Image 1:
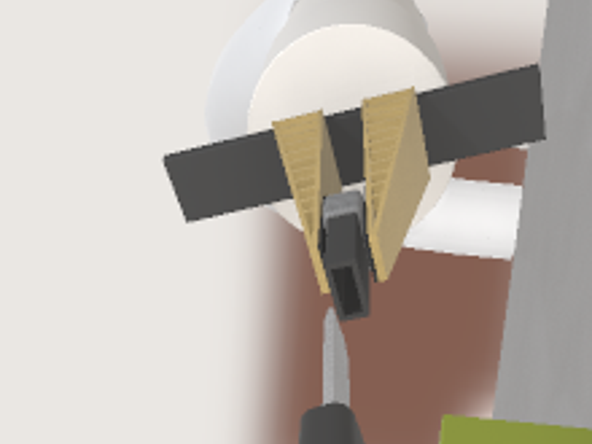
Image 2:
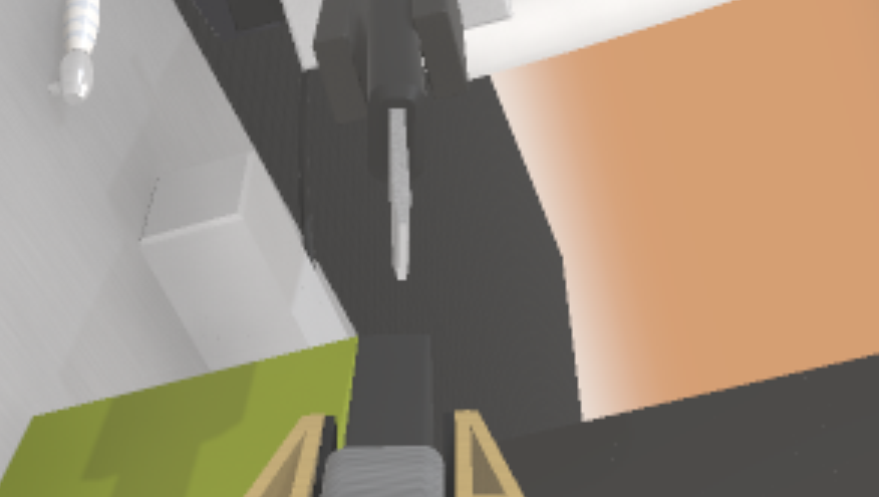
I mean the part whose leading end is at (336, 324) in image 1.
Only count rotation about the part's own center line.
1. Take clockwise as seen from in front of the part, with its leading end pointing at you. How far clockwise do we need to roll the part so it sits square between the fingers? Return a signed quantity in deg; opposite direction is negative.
-16
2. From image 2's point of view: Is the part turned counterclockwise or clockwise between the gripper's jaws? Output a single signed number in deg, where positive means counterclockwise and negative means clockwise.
-16
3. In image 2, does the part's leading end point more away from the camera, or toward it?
toward
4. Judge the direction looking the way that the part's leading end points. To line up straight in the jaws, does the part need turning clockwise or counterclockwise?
clockwise
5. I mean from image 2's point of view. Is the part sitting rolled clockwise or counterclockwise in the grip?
clockwise
